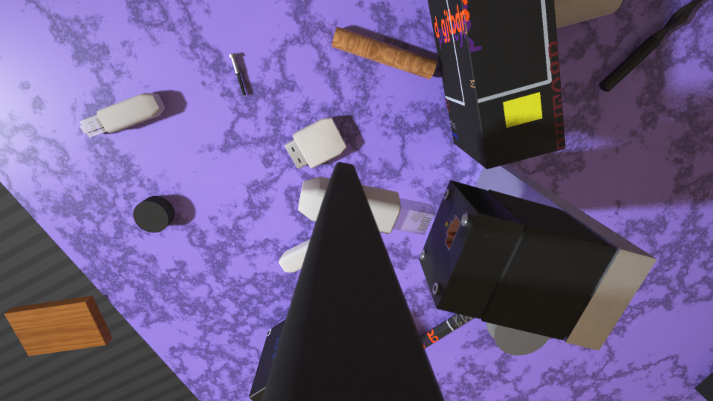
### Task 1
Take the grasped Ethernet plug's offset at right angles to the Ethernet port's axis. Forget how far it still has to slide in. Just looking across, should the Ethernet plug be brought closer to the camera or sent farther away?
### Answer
closer
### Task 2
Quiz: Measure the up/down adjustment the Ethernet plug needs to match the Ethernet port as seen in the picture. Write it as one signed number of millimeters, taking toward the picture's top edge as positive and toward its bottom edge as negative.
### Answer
-2.6 mm
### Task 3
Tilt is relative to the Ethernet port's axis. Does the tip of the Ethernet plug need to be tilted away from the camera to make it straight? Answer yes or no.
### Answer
no
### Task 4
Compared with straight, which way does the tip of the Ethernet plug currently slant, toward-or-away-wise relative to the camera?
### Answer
Away from the camera
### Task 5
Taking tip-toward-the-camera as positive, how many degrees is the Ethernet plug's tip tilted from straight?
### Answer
-3 degrees
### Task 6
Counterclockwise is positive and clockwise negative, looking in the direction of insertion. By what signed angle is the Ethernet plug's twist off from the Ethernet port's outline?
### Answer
-18°
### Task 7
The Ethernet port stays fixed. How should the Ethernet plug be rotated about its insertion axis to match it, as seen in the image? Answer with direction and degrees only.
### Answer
counterclockwise 18 degrees
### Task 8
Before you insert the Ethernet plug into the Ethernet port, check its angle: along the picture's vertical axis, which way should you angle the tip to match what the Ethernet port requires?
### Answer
Down
